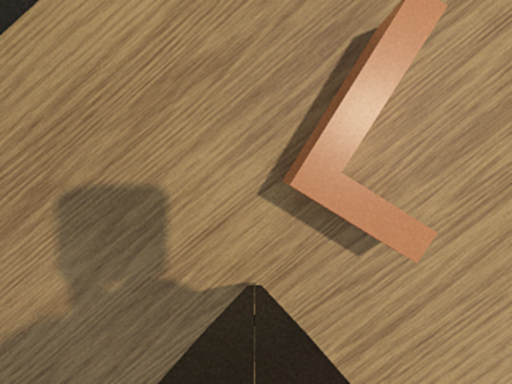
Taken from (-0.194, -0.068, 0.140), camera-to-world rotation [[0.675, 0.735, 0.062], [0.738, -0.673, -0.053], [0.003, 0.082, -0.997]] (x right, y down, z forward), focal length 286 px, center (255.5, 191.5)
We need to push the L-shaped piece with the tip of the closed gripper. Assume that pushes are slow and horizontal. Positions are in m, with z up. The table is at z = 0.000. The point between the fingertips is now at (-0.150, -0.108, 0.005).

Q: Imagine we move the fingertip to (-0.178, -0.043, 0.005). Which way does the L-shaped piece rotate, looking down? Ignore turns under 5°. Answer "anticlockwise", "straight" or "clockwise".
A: clockwise

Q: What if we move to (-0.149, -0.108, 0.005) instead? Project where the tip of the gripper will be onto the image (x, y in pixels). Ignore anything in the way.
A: (256, 294)

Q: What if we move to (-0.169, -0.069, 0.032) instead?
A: (296, 219)

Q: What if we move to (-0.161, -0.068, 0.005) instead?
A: (301, 221)
